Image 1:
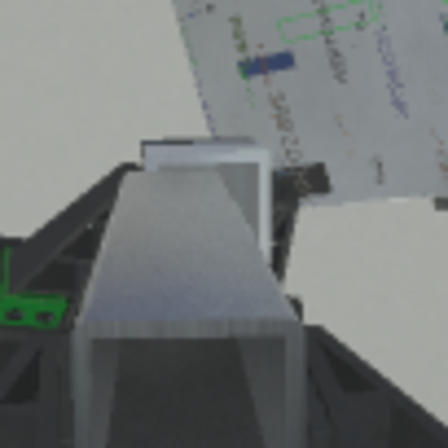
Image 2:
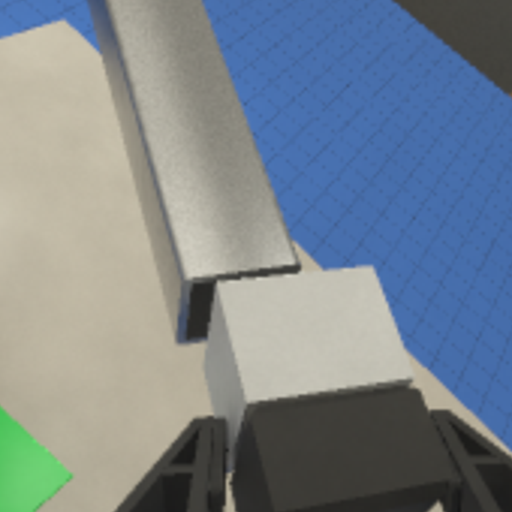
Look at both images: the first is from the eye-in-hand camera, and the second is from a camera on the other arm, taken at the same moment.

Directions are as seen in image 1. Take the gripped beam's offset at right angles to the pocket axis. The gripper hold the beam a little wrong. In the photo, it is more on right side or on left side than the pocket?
Left side
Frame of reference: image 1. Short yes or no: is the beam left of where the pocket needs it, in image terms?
Yes
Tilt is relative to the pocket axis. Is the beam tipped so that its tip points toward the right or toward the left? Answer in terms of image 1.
Its tip points toward the right.
